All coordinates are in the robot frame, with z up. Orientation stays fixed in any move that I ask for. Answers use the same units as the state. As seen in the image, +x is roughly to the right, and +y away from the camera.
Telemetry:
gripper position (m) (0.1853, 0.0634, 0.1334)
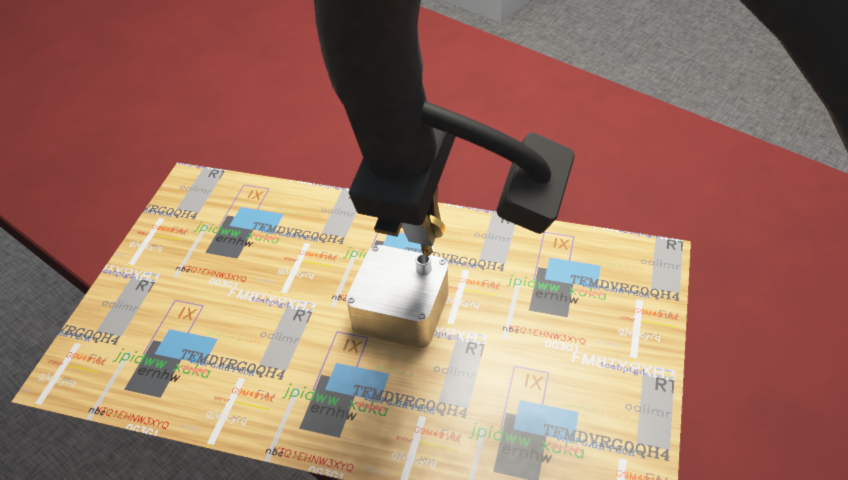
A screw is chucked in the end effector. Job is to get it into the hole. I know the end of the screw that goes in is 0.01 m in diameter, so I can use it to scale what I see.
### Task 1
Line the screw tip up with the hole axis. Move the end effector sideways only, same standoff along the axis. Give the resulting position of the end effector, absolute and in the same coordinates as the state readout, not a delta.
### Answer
(0.1812, 0.0662, 0.1334)
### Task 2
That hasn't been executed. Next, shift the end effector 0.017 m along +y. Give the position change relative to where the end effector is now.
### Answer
(0.0000, 0.0170, 0.0000)
